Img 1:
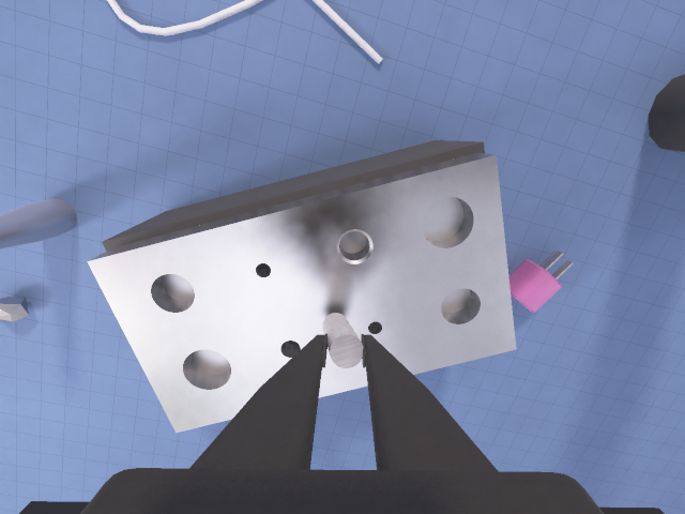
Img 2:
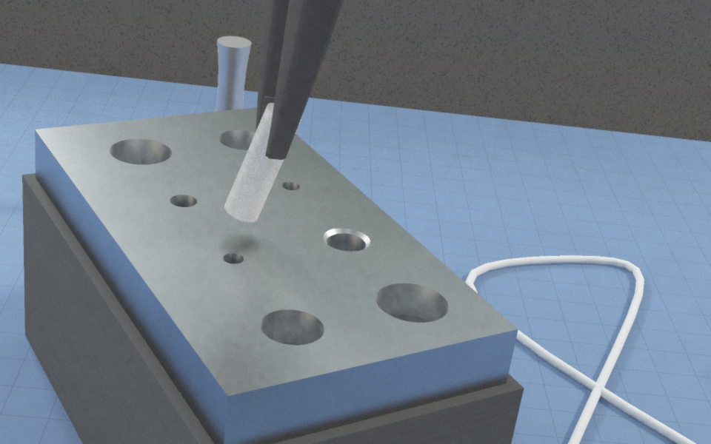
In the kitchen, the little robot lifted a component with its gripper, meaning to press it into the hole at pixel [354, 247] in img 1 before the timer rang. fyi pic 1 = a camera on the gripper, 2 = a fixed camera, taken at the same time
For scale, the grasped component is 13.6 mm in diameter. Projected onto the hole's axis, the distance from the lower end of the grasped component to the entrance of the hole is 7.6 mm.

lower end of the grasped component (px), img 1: [335, 325]
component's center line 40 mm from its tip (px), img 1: [345, 348]
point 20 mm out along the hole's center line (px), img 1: [358, 259]
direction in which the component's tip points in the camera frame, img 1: [-0.12, -0.04, 0.99]
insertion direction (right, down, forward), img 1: [-0.06, -0.32, 0.95]
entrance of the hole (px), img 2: [346, 239]
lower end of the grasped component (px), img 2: [241, 212]
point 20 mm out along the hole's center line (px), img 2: [352, 193]
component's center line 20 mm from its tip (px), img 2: [260, 168]
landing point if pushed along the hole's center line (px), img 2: [239, 229]
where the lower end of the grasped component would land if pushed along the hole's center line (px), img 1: [335, 318]
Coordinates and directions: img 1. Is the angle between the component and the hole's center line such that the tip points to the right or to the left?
left
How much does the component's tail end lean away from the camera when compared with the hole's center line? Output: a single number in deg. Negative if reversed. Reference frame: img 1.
-16
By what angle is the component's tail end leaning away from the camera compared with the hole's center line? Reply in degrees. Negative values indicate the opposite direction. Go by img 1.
-16
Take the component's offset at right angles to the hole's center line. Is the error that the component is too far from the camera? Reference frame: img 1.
Yes
